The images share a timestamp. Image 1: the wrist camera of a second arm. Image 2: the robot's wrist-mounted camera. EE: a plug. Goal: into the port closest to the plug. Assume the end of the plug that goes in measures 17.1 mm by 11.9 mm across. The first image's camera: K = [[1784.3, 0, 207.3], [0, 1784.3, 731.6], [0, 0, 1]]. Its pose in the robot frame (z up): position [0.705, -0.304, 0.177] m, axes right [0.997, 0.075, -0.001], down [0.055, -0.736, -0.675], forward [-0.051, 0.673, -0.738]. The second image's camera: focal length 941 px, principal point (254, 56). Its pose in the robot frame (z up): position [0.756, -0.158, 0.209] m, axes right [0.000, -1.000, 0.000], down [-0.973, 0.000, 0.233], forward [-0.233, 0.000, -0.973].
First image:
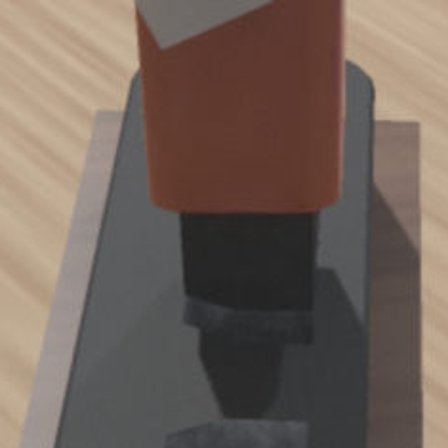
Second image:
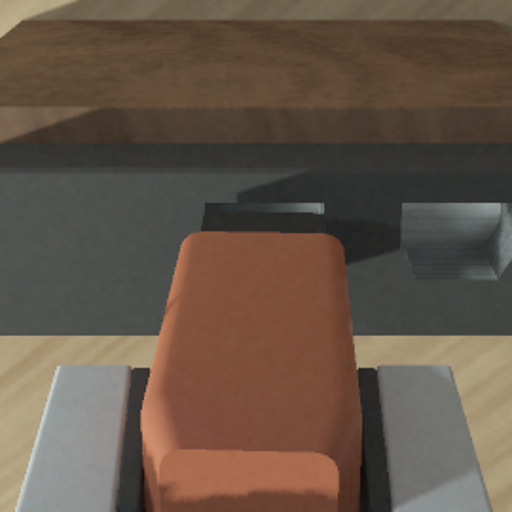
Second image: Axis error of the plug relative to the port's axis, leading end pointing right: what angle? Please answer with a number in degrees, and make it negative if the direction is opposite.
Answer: +2

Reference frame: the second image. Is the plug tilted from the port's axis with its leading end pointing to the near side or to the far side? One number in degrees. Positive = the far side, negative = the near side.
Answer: -3

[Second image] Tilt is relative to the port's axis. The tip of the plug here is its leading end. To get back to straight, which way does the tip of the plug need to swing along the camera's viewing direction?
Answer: Away from the camera
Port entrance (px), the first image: (251, 288)
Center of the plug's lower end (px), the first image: (253, 262)
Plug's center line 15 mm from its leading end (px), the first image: (248, 109)
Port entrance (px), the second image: (264, 241)
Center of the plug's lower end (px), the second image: (264, 249)
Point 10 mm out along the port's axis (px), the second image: (265, 272)
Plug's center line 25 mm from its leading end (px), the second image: (258, 349)
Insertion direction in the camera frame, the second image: [0.00, -0.23, 0.97]
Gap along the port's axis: 3 mm
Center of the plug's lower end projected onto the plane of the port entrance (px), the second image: (264, 240)
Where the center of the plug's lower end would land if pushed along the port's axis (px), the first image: (252, 288)
